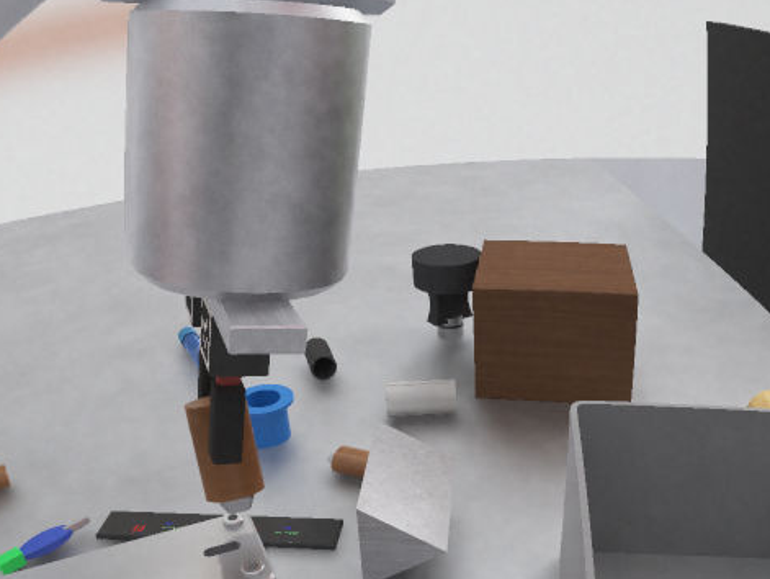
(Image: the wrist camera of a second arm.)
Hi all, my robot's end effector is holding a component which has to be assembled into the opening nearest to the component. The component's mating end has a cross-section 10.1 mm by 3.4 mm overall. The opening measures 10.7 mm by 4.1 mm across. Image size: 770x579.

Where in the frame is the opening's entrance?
(222, 549)
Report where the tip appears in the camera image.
(239, 511)
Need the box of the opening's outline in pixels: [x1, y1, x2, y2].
[203, 541, 240, 556]
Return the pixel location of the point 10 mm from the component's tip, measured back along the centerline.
(232, 478)
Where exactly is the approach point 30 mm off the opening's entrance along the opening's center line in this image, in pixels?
(202, 457)
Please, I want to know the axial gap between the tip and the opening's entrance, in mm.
5.9 mm
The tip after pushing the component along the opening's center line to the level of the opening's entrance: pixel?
(242, 527)
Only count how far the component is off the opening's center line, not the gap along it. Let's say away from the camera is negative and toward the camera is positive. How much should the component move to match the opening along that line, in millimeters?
+8.0 mm
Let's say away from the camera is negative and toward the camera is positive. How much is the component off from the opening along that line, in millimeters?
-8.0 mm
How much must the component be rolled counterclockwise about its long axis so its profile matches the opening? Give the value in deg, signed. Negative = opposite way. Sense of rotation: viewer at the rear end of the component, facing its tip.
+3
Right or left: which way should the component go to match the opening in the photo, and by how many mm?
Left, 7.0 mm
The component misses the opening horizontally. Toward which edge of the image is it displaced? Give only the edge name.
right
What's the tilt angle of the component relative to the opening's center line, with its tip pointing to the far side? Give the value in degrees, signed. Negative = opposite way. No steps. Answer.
-14
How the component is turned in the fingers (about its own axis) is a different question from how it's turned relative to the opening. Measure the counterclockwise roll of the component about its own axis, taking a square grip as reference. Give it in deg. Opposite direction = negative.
0
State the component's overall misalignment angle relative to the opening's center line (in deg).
14°
